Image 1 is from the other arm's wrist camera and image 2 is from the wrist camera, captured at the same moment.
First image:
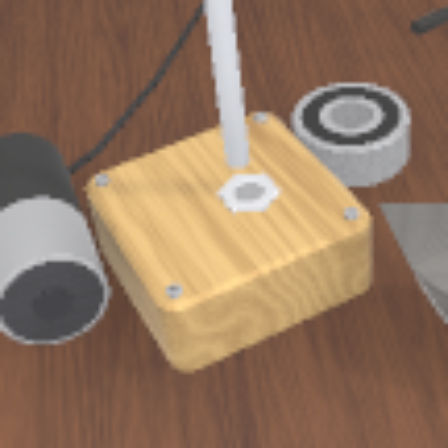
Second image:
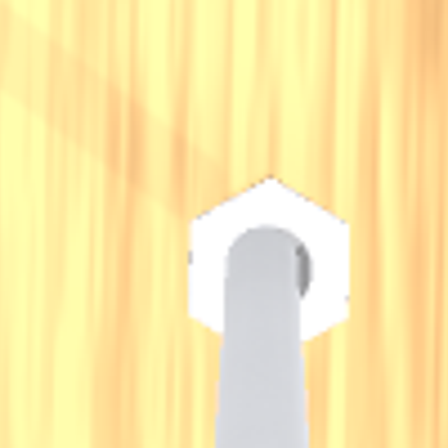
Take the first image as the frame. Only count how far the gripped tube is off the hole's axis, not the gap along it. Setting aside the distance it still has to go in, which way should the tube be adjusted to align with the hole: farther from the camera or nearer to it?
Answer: Nearer
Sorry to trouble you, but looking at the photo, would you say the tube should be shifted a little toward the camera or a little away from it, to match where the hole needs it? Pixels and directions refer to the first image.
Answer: toward
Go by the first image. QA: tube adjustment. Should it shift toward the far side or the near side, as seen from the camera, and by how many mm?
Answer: Near side, 2.5 mm
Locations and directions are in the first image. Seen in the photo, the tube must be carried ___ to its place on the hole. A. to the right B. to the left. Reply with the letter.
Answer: A
